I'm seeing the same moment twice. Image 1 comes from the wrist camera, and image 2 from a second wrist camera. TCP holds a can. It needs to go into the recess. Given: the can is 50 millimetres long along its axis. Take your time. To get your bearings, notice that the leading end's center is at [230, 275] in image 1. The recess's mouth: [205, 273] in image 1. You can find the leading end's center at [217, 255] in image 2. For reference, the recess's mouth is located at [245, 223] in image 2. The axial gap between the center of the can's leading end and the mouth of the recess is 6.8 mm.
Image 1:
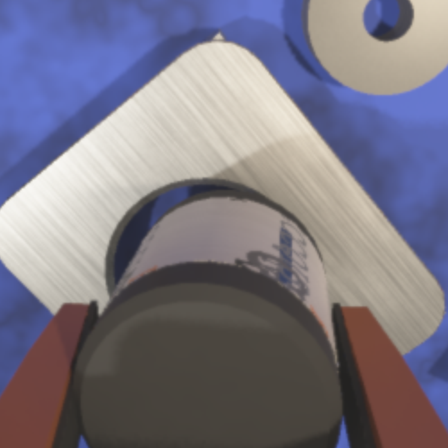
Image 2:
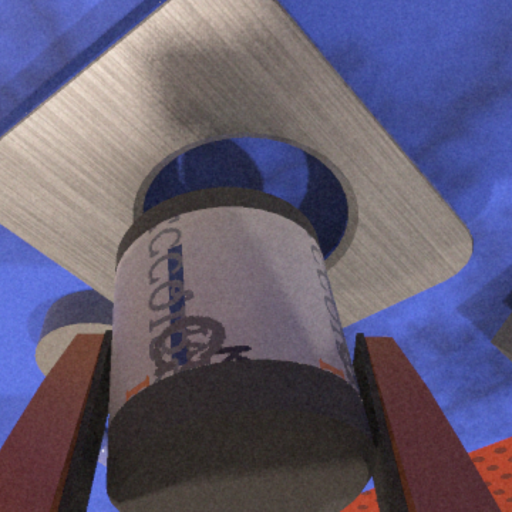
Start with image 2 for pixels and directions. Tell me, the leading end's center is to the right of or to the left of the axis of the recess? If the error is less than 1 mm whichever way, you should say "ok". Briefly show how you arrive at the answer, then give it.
Leading end at [217, 255], recess at [245, 223]
Gap along the axis ≈ 6.8 mm
Pushed straight in, it lands at [218, 233]
Its miss has a component of 26.6 px to the left
Scale that way ≈ 4.5 px/mm
Offset = 26.6 / 4.5 = 5.9 mm
Answer: Left

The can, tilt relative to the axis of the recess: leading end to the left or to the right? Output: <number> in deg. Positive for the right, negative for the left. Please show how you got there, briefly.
Leading end at [217, 255]
50 mm back along its center line: [244, 493]
If it were straight, that would be at [209, 490]
The difference has a component of 34.9 px to the right
At about 6.39 px/mm, that's 34.9 / 6.39 = 5.5 mm
Its rear end leans asin(5.5 / 50) = 6° that way, so its leading end points to the left
Answer: -6

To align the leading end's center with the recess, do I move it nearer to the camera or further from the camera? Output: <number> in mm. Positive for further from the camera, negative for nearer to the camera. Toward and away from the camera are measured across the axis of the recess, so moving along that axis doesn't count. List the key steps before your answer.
Image 2: leading end at [217, 255], recess at [245, 223]
Image 1: leading end at [230, 275], recess at [205, 273]
Let g be the gap along the axis, d the offset away from image 2's camera, and s the offset to the right in image 2
s ≈ -5.9 mm
In image 2 it looks 6.8 mm out along the axis: 0.69 g + 0.72 d + 0.02 s = 6.8
In image 1 it looks 0.2 mm out along the axis: 0.45 g - 0.89 d + 0.02 s = 0.2
Solving: g = 6.8 mm, d = 3.1 mm
Answer: -3.1

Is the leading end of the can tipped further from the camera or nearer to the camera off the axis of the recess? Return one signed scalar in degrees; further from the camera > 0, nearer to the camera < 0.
-2

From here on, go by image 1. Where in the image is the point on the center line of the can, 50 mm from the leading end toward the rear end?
[202, 416]

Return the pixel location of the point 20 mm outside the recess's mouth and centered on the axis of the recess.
[203, 317]

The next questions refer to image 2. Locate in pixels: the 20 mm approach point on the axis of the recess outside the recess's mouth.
[245, 294]

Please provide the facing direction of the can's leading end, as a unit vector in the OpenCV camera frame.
[-0.09, -0.65, 0.76]

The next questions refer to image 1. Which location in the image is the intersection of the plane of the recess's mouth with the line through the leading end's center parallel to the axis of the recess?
[229, 262]

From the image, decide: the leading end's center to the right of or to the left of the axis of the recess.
Right

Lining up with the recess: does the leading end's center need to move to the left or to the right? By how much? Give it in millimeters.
Left, 5.9 mm
